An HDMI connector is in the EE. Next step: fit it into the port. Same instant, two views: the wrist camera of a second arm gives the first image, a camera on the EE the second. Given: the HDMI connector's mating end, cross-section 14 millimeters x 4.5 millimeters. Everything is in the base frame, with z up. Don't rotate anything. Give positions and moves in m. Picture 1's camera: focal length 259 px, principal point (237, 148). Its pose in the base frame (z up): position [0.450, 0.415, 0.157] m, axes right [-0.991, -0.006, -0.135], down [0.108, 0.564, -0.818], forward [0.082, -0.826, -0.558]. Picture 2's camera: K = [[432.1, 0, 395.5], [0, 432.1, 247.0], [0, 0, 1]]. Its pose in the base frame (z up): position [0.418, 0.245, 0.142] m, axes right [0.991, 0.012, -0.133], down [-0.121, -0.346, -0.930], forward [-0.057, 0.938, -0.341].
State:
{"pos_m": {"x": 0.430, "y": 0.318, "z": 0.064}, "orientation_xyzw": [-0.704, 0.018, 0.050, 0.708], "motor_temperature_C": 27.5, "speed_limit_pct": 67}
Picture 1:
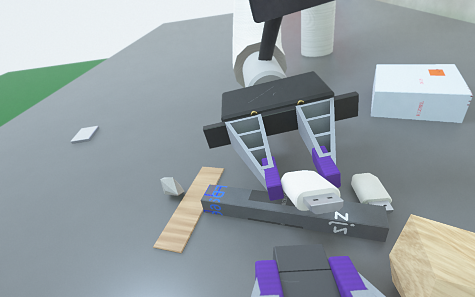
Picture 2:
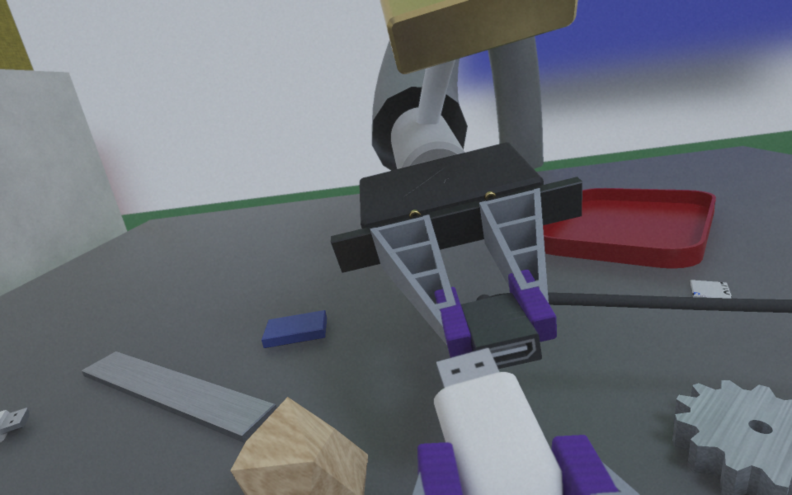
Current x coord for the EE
0.430
